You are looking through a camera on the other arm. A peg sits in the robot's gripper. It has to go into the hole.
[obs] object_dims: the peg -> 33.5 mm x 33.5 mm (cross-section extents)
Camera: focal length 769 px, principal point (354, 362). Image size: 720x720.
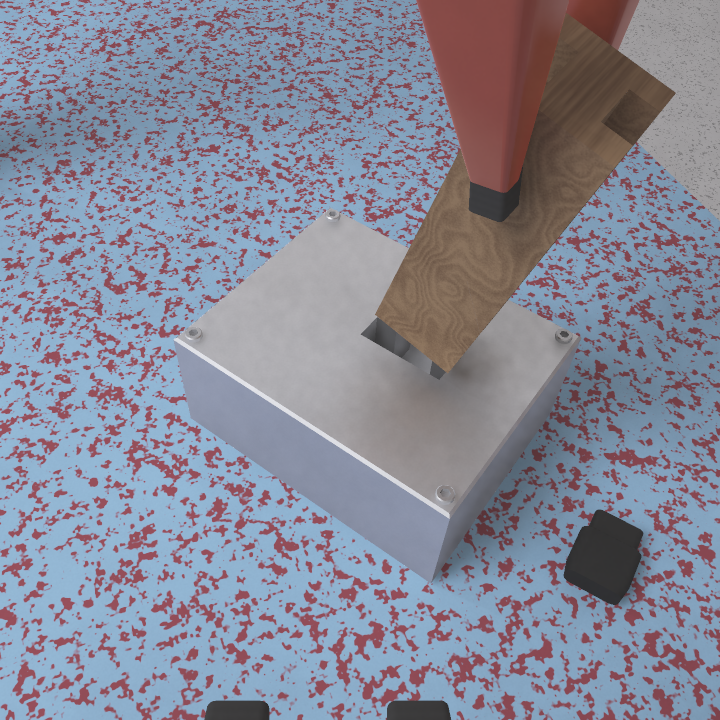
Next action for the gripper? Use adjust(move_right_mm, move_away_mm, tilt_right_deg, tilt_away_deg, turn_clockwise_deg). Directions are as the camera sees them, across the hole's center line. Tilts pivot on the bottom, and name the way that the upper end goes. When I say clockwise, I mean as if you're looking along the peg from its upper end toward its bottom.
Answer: adjust(-3.6, 4.0, -13, 11, 0)
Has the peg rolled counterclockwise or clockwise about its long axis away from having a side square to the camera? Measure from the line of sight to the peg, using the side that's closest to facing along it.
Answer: Clockwise
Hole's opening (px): (424, 328)
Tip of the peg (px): (436, 314)
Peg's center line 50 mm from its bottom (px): (487, 238)
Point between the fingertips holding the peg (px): (534, 164)
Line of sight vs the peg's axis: 34°
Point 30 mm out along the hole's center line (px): (434, 272)
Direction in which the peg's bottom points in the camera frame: [-0.22, 0.42, 0.88]
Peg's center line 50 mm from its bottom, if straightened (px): (456, 207)
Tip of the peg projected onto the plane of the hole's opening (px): (432, 337)
